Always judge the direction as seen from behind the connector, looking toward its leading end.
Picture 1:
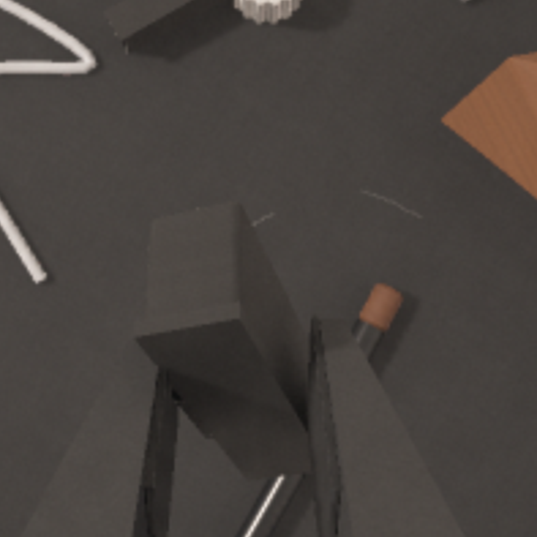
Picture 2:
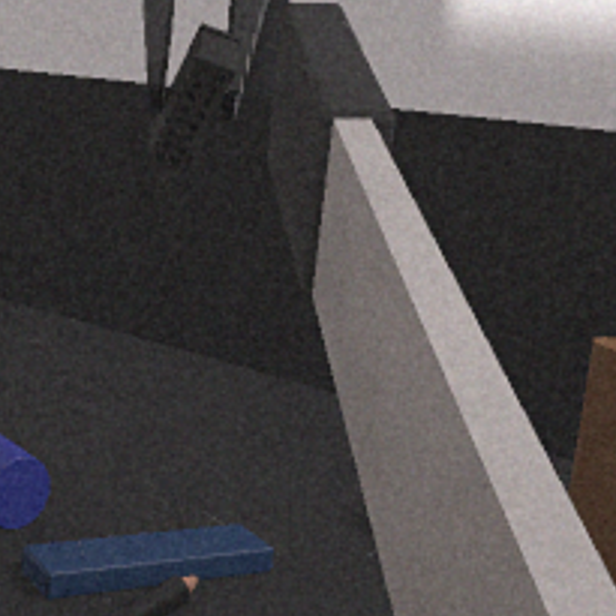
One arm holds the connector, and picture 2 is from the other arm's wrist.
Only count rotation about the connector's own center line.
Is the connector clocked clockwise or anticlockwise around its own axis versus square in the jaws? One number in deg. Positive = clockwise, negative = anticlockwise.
-18

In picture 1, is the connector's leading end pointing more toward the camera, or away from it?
away

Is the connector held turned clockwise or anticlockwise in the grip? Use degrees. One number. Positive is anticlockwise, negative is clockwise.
18
